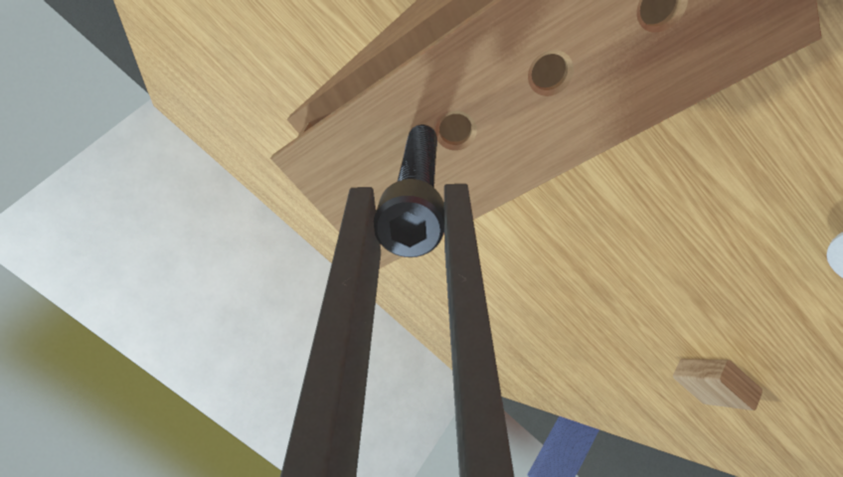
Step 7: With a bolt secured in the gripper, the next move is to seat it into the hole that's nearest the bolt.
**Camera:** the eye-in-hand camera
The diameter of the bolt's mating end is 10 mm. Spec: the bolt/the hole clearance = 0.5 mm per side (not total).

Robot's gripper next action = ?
Tilt the bolt's tail end 4° away from the camera, pivoting on its tip. Move the bolt 11 mm right and 1 mm towards the camera. Then push it straight in.
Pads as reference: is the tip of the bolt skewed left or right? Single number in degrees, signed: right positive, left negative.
+3
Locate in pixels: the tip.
(422, 138)
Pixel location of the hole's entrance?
(455, 131)
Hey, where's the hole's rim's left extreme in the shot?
(439, 132)
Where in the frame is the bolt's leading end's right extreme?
(437, 137)
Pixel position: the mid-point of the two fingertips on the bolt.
(410, 221)
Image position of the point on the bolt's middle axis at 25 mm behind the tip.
(418, 167)
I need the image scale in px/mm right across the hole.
3.0
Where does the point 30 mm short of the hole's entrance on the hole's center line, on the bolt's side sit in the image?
(460, 173)
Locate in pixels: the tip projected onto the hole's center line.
(456, 134)
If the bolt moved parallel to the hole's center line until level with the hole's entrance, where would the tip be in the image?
(422, 135)
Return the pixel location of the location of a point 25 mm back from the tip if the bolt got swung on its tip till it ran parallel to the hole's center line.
(421, 173)
